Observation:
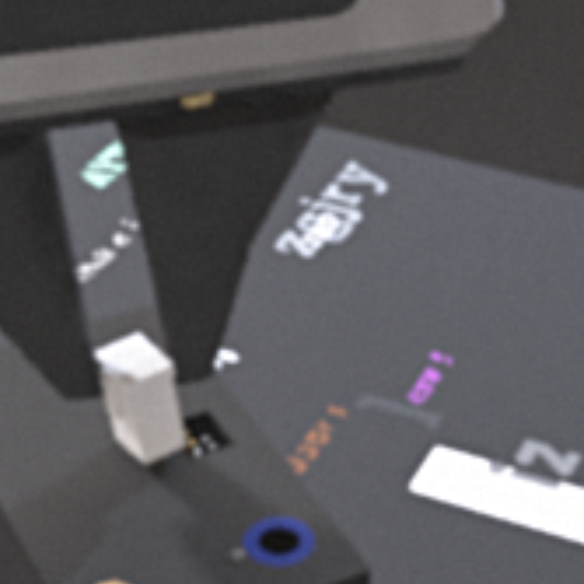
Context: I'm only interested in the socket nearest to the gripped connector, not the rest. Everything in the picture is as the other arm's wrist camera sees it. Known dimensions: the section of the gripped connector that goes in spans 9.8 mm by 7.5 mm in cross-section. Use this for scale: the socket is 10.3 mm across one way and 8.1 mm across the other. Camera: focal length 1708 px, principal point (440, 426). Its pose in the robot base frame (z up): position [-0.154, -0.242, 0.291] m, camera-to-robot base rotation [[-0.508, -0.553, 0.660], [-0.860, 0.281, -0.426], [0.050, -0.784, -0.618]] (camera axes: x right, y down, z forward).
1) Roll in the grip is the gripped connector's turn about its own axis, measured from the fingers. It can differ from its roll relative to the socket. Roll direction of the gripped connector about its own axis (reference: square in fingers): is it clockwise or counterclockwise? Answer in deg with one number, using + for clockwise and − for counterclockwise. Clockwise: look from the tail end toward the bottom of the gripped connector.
-26
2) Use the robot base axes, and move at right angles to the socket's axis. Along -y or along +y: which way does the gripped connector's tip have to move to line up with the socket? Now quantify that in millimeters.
-y, 8 mm
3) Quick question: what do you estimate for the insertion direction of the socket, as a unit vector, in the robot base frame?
[0.00, 0.00, -1.00]
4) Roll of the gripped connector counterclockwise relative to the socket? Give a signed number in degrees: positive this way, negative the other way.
5
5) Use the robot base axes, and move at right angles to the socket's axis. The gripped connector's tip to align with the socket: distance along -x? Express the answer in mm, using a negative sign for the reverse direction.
0
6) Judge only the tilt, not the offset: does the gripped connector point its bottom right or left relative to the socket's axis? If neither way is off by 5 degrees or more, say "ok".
right
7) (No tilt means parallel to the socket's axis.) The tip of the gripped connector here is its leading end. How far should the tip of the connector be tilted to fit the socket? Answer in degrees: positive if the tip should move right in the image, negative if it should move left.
-7°
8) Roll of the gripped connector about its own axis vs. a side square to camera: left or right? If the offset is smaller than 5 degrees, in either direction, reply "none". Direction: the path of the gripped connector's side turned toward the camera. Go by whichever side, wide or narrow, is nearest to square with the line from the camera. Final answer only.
right
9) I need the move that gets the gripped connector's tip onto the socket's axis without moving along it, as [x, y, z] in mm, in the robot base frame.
[0.2, -8.4, 0.0]
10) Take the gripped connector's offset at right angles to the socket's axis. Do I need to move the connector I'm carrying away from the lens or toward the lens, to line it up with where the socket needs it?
I need to move it away from the lens.
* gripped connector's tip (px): (151, 441)
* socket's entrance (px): (199, 434)
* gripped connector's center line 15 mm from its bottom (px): (133, 365)
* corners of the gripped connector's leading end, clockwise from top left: (116, 437), (157, 419), (186, 446), (144, 465)
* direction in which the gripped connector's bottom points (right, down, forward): [0.08, 0.80, 0.59]
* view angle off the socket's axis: 51 degrees
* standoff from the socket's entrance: 2 mm
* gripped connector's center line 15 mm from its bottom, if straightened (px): (145, 366)
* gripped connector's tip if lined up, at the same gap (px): (199, 426)
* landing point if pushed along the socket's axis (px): (151, 449)
